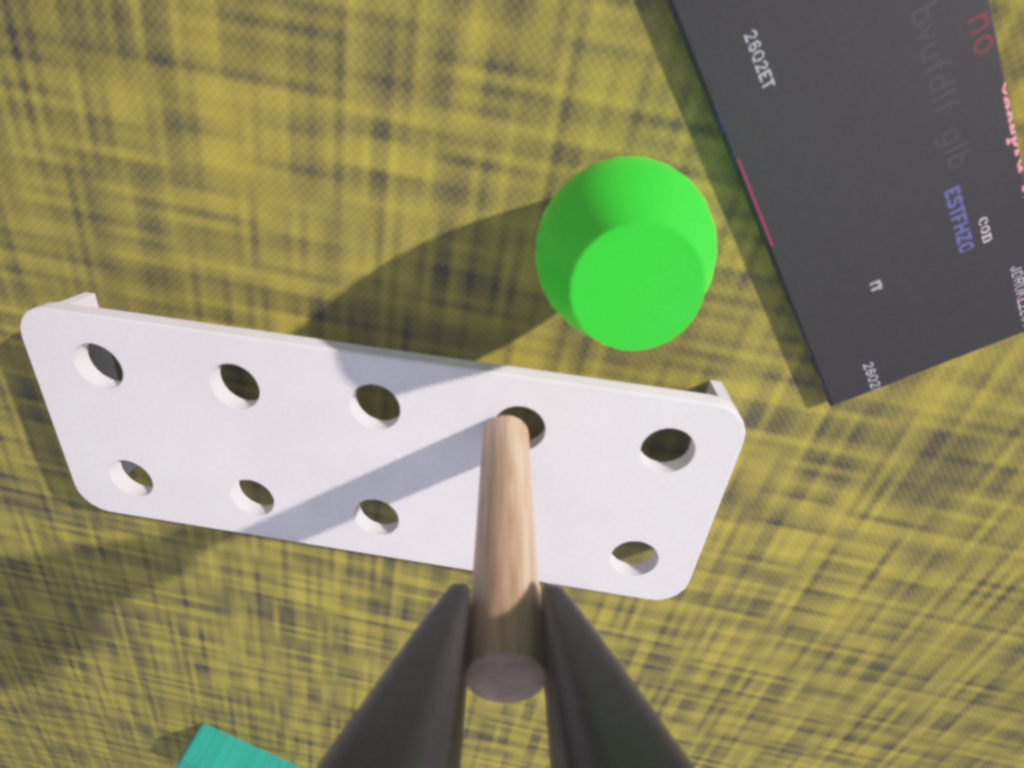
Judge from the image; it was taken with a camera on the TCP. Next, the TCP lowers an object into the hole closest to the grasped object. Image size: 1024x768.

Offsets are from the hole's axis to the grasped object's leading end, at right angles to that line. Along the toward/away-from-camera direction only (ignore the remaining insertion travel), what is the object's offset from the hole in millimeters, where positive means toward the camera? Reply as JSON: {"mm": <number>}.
{"mm": -2.1}
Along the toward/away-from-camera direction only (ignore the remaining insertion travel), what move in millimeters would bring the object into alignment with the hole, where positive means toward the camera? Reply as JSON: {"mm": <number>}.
{"mm": 2.1}
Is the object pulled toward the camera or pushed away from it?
pushed
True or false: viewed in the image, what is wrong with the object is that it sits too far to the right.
False
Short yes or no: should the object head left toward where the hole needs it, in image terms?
No
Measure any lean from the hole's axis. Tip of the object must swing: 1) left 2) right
2
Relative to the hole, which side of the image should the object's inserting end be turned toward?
Right
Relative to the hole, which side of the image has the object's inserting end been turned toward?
Left
